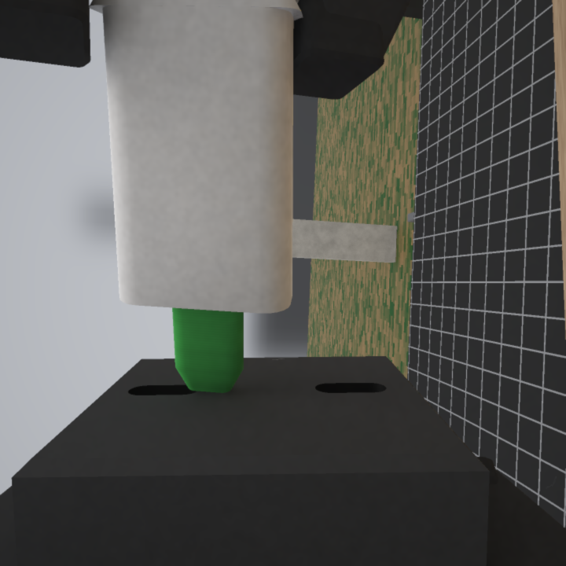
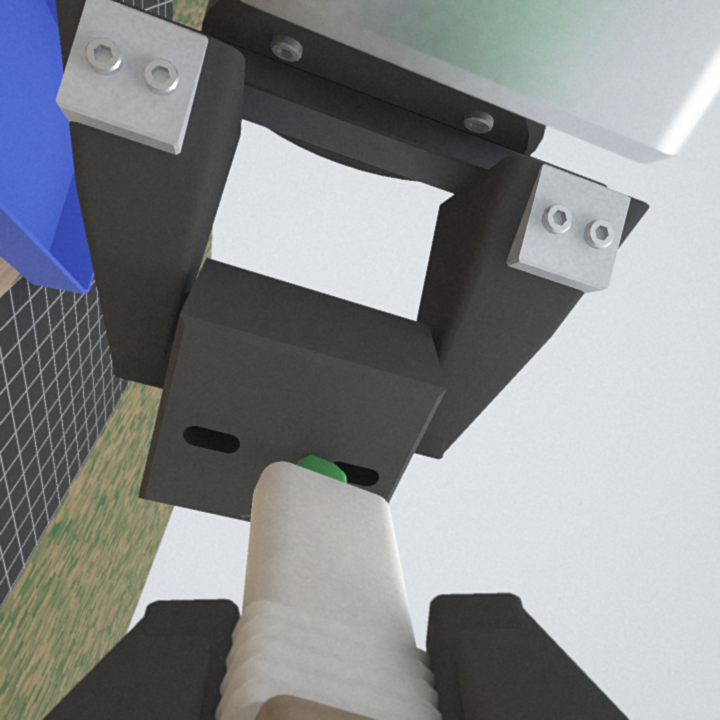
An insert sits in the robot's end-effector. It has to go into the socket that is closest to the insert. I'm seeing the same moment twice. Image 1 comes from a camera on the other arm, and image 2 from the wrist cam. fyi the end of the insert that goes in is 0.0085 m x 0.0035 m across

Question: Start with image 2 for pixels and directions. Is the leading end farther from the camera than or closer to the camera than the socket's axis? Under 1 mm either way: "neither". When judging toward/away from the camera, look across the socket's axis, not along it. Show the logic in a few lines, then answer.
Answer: Image 2: leading end at (320, 465), socket at (353, 474)
Image 1: leading end at (210, 386), socket at (164, 389)
Let g be the gap along the axis, d the offset away from image 2's camera, and s the offset to the right in image 2
s ≈ -5.4 mm
In image 2 it looks -1.7 mm out along the axis: 0.67 g + 0.75 d + 0.03 s = -1.7
In image 1 it looks -0.1 mm out along the axis: 0.95 g + 0.3 d - 0.03 s = -0.1
Solving: g = 0.5 mm, d = -2.5 mm
Answer: closer
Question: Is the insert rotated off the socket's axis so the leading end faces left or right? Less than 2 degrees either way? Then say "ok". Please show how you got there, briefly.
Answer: Leading end at (320, 465)
30 mm back along its center line: (326, 582)
If it were straight, that would be at (315, 629)
The difference has a component of 11.6 px right
At about 8.42 px/mm, that's 11.6 / 8.42 = 1.4 mm
Its tail end leans asin(1.4 / 30) = 3° that way, so its leading end points left
Answer: left
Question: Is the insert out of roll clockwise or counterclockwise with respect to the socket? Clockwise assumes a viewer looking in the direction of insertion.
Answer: clockwise
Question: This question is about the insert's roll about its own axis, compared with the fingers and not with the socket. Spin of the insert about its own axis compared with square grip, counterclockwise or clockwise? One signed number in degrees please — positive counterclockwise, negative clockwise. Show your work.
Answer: Across its leading end, its midline runs from (304, 459) to (335, 470)
Square in the fingers, that would run from (303, 466) to (337, 464)
So it's rolled about 25° clockwise
Answer: -25
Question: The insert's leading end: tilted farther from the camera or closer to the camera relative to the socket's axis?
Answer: farther
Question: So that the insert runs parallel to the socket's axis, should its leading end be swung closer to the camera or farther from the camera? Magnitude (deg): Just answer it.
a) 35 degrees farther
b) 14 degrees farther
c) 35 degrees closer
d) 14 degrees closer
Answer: d
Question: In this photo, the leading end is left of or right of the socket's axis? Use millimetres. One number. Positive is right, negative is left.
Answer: -5.4
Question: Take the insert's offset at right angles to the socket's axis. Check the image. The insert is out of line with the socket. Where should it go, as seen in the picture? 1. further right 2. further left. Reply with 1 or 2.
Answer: 1
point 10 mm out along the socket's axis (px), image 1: (161, 312)
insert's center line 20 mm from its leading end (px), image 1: (205, 231)
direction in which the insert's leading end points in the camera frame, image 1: [-0.03, 0.94, 0.34]
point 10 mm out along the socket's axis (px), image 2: (354, 518)
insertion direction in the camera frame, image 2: [-0.04, -0.52, 0.86]
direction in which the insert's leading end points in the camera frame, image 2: [-0.09, -0.29, 0.95]
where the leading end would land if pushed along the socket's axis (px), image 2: (320, 463)
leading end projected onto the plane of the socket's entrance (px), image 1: (210, 391)
